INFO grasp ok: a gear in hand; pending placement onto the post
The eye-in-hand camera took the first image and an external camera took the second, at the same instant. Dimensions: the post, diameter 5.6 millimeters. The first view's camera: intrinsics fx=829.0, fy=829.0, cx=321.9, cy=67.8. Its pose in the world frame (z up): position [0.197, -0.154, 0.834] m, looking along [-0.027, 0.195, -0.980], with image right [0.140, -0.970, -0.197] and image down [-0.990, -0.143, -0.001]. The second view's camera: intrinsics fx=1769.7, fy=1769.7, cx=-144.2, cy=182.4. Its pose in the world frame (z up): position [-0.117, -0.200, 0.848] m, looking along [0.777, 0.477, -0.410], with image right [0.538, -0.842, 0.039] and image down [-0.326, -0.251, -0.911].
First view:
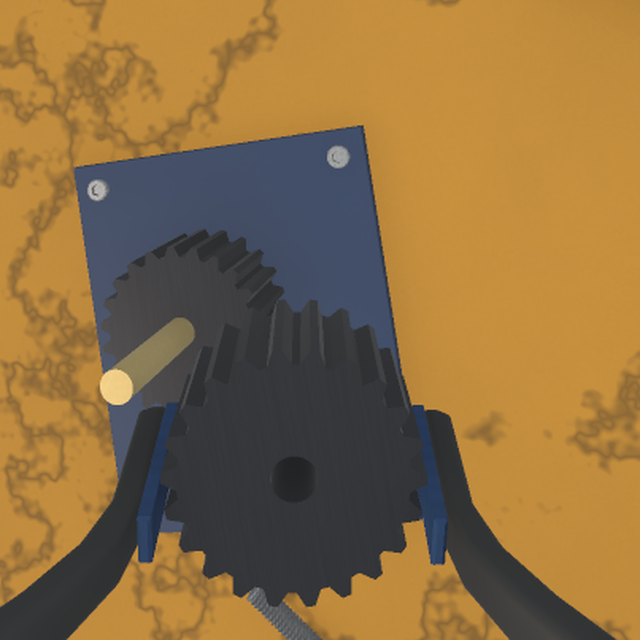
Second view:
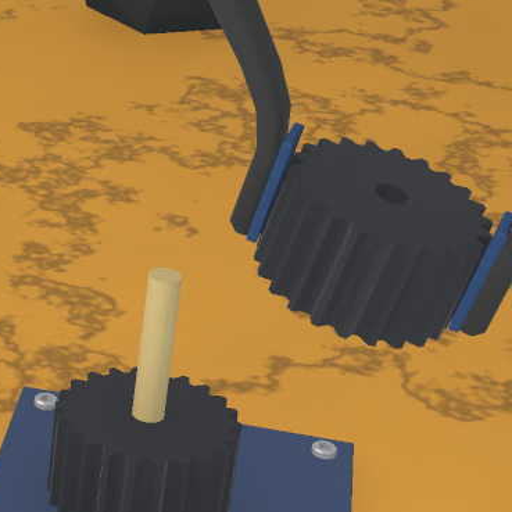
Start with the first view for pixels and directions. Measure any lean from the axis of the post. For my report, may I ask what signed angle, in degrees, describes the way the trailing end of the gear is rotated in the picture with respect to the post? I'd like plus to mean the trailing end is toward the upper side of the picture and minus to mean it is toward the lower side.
-3.4°

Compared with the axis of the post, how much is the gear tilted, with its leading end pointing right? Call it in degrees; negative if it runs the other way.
-12.6

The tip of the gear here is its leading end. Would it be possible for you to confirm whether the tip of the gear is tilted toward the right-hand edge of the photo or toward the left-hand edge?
It is tilted toward the left-hand edge.

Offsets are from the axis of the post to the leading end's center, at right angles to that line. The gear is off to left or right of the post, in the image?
Right
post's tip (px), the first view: (116, 387)
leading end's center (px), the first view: (295, 409)
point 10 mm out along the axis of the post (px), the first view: (86, 413)
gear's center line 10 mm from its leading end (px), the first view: (294, 445)
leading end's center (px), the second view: (350, 285)
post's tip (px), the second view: (165, 275)
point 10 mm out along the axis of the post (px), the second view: (172, 222)
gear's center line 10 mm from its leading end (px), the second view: (372, 235)
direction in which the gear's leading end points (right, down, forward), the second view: [-0.21, 0.82, 0.53]
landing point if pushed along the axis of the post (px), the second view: (345, 313)
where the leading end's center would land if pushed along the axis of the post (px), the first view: (303, 395)

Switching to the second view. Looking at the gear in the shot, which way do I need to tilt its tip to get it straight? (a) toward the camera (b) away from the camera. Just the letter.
a

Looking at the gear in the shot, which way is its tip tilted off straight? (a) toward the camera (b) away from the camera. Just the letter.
b
